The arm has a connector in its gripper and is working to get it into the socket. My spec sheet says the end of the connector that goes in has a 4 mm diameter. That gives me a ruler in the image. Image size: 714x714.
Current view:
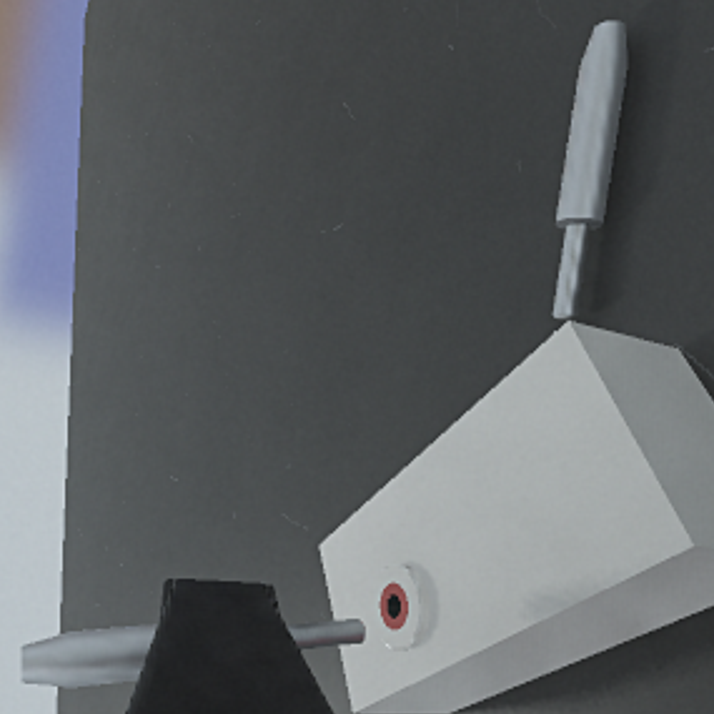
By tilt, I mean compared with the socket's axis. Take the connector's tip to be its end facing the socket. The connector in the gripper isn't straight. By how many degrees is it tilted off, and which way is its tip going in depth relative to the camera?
6°, tip toward the camera
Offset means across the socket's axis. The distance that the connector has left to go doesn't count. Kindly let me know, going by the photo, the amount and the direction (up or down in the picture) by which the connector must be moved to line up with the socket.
Up, 4 mm
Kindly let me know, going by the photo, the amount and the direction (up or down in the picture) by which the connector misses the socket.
Down, 4 mm
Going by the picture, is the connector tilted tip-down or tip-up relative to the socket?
tip-up
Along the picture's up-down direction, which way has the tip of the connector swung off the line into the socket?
Upward
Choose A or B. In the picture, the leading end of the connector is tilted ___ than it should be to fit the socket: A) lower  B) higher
B
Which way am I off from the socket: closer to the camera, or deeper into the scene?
Closer to the camera.
